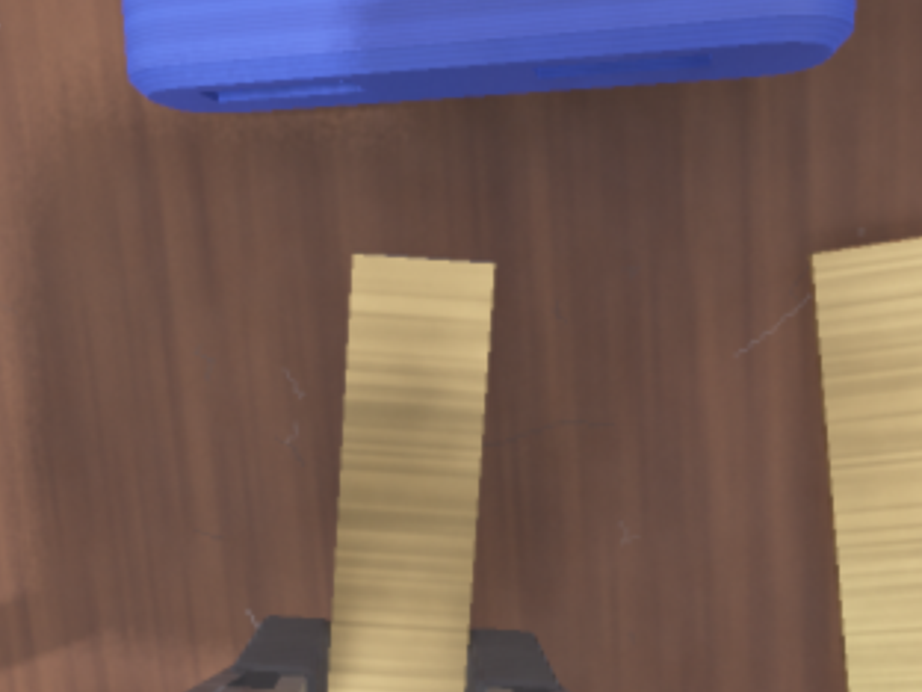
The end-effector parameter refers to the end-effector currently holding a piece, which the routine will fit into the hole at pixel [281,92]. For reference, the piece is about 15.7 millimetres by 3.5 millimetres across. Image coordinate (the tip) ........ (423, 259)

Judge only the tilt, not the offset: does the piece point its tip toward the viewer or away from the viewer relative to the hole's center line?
Away
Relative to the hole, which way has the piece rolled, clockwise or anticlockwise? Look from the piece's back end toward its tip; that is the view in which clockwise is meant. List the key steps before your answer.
Across its tip, its midline runs from (354, 254) to (493, 264)
Matched to the hole, that would run from (357, 257) to (492, 262)
So it's rolled about 14° clockwise
Final answer: Clockwise
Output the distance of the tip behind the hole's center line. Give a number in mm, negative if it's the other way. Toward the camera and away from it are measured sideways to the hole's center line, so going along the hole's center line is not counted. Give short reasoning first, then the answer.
Tip at (423, 259), hole at (281, 92)
Gap along the axis ≈ 18.8 mm
Pushed straight in, it lands at (419, 83)
Its miss has a component of 6.6 px toward the viewer
Scale that way ≈ 1.83 px/mm
Offset = 6.6 / 1.83 = 3.6 mm
Final answer: -3.6
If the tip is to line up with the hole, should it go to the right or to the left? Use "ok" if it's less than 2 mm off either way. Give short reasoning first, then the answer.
Tip at (423, 259), hole at (281, 92)
Gap along the axis ≈ 18.8 mm
Pushed straight in, it lands at (419, 83)
Its miss has a component of 138.0 px to the right
Scale that way ≈ 9.06 px/mm
Offset = 138.0 / 9.06 = 15.2 mm
Final answer: Left
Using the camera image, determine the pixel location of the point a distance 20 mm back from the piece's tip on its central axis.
(412, 436)
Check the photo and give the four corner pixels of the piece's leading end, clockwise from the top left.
(353, 252), (494, 262), (492, 266), (355, 256)
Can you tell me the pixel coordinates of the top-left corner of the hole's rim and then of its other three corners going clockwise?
(196, 92), (350, 81), (366, 91), (218, 101)
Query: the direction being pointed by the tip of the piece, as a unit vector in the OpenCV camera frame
[0.07, -0.99, -0.09]
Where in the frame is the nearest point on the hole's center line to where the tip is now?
(290, 263)
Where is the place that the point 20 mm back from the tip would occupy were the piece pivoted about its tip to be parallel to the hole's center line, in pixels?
(428, 435)
